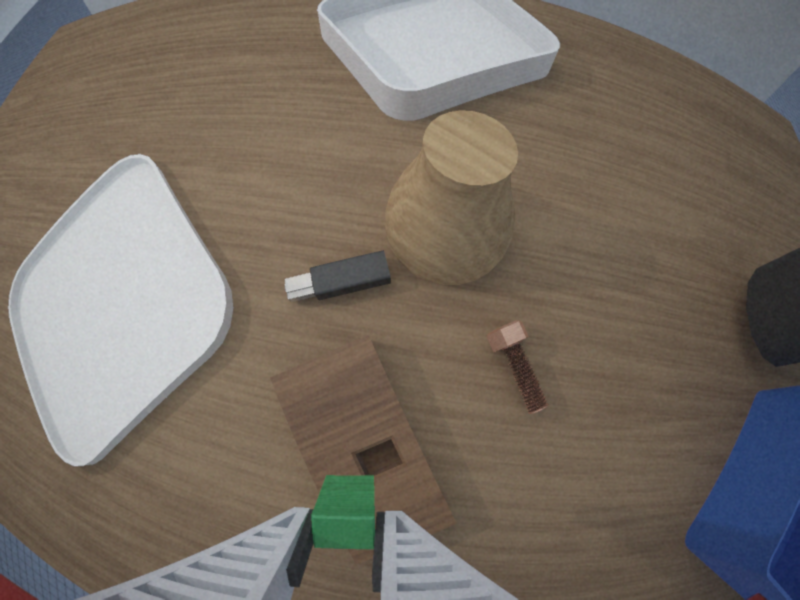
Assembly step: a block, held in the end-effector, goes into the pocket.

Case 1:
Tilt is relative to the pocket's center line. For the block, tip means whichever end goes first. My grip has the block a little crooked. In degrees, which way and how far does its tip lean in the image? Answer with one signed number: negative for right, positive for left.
3.3°

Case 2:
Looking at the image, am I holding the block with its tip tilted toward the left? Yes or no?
Yes

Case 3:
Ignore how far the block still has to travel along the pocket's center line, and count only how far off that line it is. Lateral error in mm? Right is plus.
-6 mm

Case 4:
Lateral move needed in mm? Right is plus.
6 mm

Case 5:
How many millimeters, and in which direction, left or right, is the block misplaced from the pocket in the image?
6 mm, left

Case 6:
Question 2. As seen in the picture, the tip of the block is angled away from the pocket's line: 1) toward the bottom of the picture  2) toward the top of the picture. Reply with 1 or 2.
2

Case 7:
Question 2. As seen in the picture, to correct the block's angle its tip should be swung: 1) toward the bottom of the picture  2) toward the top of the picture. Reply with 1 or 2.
1

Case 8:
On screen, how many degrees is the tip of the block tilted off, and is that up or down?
7.5°, up

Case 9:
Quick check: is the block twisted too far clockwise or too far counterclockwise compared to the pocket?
clockwise
